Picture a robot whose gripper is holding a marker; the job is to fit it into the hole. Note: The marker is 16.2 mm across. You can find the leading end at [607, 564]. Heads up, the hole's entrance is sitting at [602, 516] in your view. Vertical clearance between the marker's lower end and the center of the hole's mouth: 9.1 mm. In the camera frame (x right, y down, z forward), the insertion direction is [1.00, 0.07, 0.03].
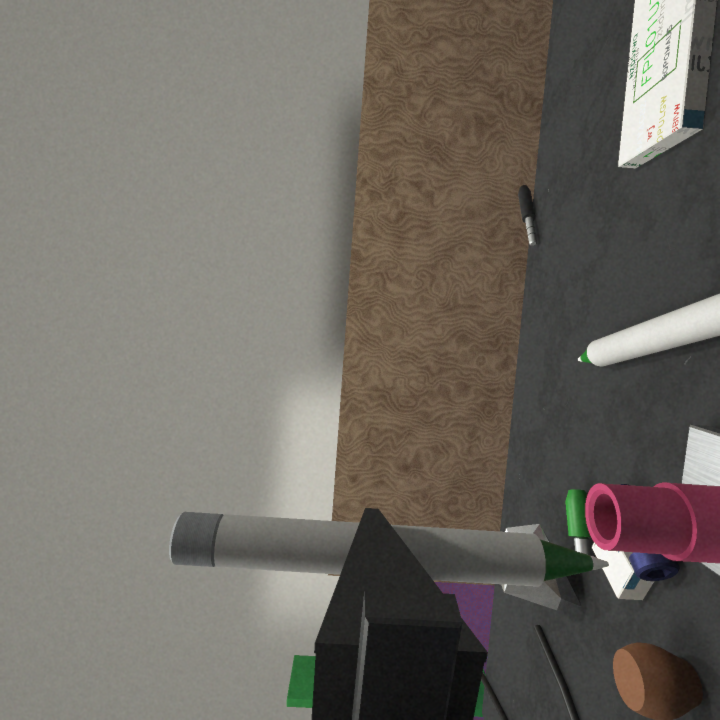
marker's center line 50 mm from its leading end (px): [460, 554]
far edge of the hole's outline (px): [590, 516]
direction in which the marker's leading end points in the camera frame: [1.00, 0.07, 0.03]
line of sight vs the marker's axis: 60.6°
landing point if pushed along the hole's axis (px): [633, 565]
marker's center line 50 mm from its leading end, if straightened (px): [460, 554]
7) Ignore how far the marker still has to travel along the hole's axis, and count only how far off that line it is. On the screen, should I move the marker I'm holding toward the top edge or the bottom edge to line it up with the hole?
top
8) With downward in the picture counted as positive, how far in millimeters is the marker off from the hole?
+15.9 mm
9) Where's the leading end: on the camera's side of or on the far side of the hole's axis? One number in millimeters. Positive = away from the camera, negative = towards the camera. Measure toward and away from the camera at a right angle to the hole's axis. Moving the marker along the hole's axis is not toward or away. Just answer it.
-16.1
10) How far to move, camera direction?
16.1 mm away from the camera.
